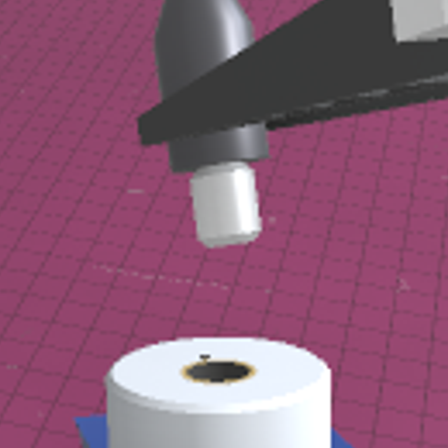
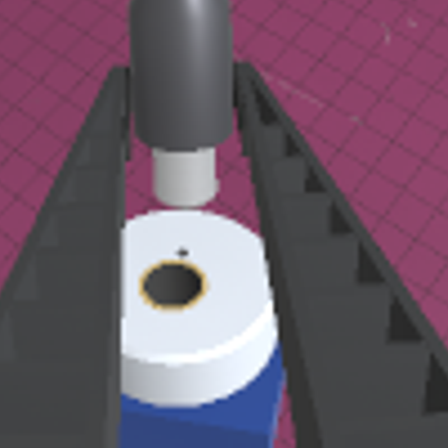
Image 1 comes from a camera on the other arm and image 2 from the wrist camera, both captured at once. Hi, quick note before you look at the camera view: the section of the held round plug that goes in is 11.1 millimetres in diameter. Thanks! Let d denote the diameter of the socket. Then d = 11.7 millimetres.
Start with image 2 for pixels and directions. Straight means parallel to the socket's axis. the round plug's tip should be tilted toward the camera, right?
no
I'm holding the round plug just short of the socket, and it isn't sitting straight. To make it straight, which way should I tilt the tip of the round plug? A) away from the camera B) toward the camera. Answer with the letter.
A
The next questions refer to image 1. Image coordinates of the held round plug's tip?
(230, 244)
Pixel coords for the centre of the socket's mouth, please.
(218, 371)
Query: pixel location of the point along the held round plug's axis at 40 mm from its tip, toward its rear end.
(199, 16)
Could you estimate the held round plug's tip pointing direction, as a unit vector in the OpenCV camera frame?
[0.15, 0.99, 0.09]
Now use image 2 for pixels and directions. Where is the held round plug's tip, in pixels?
(185, 198)
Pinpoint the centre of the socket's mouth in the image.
(173, 285)
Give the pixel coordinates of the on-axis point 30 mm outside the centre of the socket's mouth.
(165, 173)
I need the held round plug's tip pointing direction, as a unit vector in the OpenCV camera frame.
[0.03, 0.90, 0.44]
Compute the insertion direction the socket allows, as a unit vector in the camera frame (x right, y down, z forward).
[0.04, 0.76, 0.65]
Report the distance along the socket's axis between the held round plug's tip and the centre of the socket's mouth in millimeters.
22.9 mm
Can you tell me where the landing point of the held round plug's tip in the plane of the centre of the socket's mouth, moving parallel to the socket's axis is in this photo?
(190, 281)
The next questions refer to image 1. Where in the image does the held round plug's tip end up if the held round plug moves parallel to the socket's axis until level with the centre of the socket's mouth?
(232, 367)
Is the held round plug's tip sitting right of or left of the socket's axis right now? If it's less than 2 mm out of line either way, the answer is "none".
Right
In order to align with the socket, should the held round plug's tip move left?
Yes
